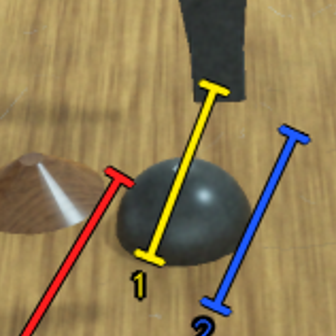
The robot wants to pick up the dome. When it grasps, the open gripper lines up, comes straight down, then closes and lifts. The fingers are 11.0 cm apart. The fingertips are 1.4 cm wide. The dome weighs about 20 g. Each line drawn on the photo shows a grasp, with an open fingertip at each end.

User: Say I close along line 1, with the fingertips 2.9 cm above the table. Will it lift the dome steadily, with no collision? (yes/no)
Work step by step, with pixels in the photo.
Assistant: Open fingertips: (149, 257) and (214, 87)
Way in: clear.
Between the pads: nothing. They close 0.4 cm short of it.
Answer: no
